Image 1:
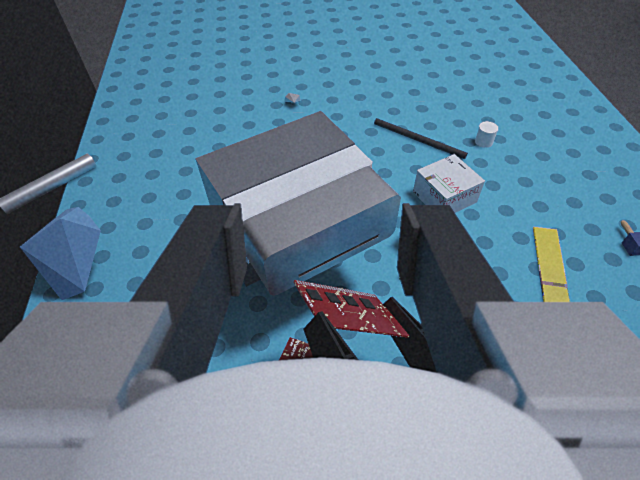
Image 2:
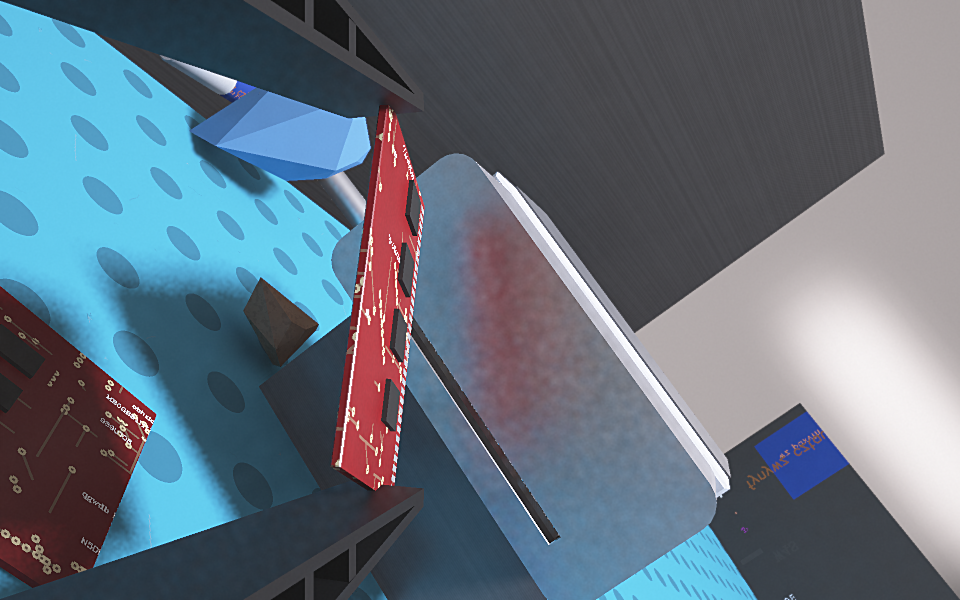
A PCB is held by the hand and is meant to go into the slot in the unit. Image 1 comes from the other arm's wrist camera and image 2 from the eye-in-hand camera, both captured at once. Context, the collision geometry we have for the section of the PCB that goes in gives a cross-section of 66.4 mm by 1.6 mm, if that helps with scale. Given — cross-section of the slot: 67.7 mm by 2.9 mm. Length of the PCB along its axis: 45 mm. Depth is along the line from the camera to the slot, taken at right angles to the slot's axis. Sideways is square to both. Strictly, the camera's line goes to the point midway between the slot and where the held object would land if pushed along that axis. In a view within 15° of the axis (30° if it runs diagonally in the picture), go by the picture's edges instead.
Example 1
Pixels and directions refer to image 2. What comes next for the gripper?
Swing the PCB's tail end 15° down in the image and 12° away from the camera, pivoting on its leading end. Twist it 37° counterclockwise, as seen from its tail end. Move the PCB 17 mm down in the image and 7 mm toward the camera. Then slide it straight in.
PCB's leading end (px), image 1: [336, 288]
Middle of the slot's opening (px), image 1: [340, 255]
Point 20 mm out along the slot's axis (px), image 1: [356, 274]
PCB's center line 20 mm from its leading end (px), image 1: [349, 306]
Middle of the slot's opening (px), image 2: [472, 417]
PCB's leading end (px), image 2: [406, 344]
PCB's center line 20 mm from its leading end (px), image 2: [389, 313]
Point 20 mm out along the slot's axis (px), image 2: [447, 423]
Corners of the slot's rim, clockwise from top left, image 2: [392, 307], [401, 300], [559, 536], [549, 543]
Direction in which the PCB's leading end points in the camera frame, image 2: [0.08, 0.35, 0.93]
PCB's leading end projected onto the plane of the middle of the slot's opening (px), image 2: [440, 347]
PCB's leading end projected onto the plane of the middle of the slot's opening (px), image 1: [317, 263]
